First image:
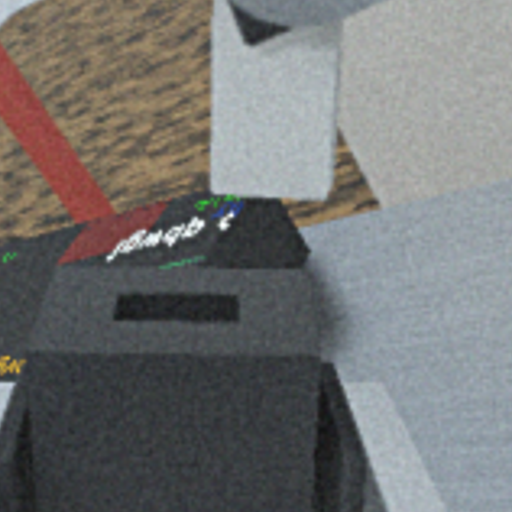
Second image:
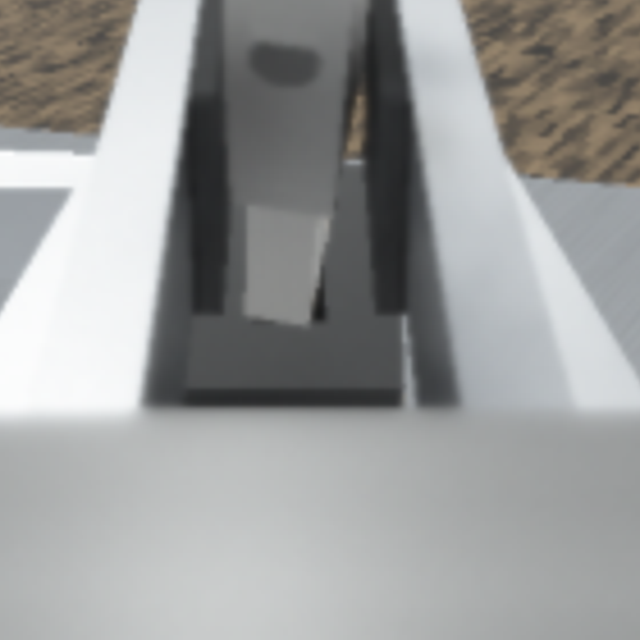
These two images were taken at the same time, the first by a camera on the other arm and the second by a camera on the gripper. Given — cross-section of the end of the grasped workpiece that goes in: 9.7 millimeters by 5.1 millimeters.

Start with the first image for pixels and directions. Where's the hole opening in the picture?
(177, 307)
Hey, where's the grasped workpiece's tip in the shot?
(272, 189)
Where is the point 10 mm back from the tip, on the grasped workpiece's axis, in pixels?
(277, 65)
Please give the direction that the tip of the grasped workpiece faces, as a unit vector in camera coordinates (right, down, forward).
[0.00, 0.88, 0.47]
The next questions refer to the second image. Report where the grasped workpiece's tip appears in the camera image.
(287, 274)
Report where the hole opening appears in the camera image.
(289, 269)
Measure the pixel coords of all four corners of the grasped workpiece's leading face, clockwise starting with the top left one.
(268, 225), (326, 234), (307, 326), (247, 316)
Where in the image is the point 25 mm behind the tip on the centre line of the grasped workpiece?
(299, 64)
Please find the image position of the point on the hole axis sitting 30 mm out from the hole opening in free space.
(286, 36)
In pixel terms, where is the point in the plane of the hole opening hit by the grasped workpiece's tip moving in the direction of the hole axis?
(288, 347)
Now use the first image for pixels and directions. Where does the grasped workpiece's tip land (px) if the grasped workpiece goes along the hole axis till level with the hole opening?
(268, 308)
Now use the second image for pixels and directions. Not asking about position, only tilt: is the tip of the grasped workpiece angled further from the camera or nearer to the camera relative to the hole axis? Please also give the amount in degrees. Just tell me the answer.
0 degrees
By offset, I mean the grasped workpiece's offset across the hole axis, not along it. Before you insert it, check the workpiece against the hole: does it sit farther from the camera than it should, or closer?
Closer
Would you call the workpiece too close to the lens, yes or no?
Yes
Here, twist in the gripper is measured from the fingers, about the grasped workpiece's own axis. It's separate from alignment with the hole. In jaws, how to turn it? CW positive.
-10°
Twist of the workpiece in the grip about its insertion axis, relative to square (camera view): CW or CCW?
CW
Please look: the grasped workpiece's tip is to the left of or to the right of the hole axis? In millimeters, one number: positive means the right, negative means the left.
0
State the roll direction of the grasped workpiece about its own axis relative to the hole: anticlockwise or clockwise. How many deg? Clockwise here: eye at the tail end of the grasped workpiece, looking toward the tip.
clockwise, 10 degrees
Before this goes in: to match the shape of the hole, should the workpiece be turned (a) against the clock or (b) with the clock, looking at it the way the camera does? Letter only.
a
